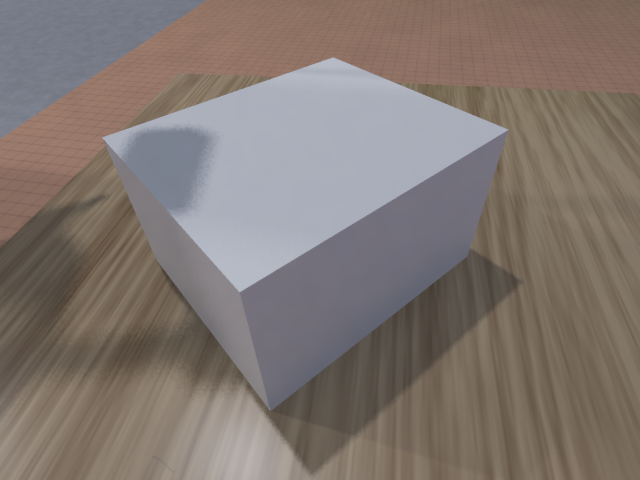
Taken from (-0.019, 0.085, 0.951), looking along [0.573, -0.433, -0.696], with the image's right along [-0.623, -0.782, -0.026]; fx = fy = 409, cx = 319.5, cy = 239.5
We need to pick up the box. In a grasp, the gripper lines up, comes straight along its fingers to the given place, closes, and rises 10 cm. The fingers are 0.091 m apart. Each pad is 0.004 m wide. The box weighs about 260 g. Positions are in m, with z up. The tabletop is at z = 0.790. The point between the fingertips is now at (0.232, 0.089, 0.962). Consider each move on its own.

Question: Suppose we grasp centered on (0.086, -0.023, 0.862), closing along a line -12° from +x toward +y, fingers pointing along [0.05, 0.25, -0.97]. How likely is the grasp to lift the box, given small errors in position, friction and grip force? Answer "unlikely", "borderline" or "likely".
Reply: unlikely

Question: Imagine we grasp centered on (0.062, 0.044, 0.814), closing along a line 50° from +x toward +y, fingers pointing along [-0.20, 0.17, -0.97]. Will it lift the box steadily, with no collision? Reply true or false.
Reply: false
